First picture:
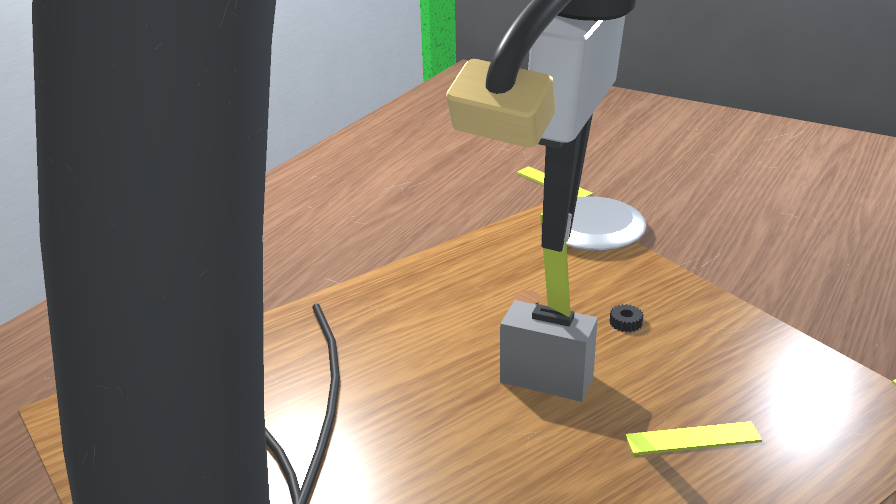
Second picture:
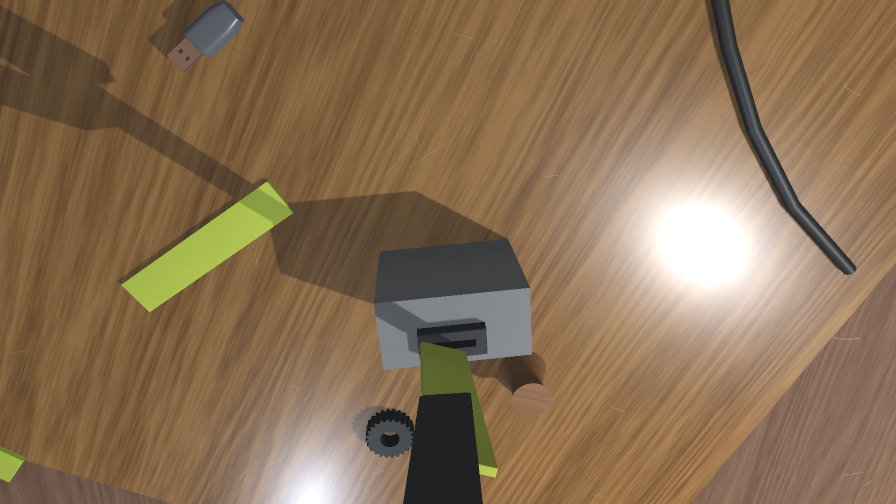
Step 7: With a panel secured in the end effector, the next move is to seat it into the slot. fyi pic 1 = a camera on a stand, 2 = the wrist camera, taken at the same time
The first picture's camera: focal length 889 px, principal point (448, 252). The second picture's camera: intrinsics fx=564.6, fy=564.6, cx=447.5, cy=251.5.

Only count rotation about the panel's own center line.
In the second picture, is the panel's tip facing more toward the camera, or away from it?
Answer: away
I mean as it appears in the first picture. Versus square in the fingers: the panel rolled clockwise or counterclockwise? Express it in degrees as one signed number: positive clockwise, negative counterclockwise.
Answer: 20
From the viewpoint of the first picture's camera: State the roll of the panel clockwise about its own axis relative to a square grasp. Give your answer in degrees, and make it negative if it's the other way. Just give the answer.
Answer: 20
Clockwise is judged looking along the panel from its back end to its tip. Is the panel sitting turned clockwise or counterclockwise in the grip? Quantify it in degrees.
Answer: clockwise, 20°
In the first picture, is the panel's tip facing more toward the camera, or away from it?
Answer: away
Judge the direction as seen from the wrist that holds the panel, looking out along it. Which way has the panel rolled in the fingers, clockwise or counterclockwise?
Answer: clockwise
